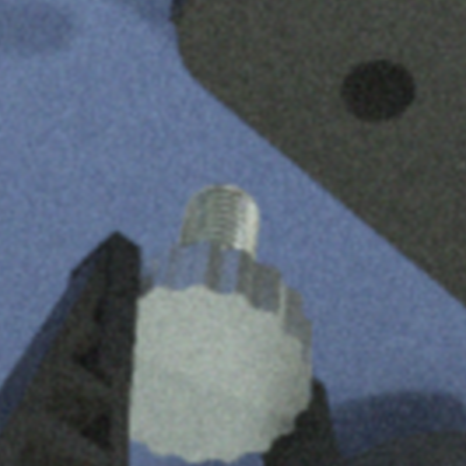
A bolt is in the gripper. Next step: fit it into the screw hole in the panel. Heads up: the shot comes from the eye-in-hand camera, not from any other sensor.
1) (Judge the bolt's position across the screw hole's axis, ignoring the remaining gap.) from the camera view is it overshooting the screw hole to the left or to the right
to the left
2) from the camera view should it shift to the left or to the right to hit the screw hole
to the right
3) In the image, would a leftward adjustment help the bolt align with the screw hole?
No
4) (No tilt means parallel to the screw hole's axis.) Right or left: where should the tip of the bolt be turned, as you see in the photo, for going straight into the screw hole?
left
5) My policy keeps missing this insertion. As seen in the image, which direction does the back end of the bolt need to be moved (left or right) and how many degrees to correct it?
Right, 3 degrees
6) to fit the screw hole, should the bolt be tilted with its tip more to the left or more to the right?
left
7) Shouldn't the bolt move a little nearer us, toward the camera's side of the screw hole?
Yes
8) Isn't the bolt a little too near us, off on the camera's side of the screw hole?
No
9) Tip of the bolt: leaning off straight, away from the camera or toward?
Away
